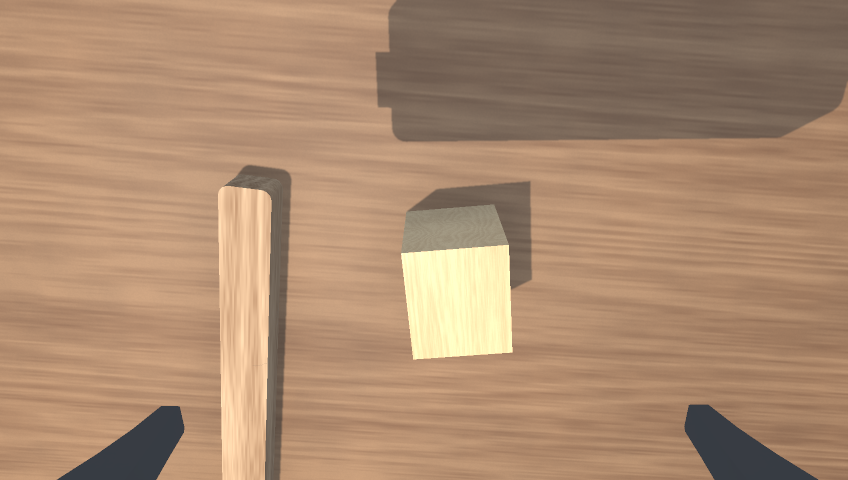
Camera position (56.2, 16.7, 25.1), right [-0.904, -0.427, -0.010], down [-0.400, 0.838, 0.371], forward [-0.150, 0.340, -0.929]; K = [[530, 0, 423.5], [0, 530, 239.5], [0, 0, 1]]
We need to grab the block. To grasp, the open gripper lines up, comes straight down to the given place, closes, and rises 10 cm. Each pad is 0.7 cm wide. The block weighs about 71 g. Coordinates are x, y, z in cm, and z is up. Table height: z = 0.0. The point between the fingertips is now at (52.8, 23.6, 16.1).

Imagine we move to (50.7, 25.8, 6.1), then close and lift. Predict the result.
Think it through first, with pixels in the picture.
Open fingertips: (324, 307) and (588, 306)
Their height above the table: 6.1 cm
Way in: clear.
Between the pads: nothing. They close 0.8 cm short of it.
Answer: The fingers miss it, and close on air.
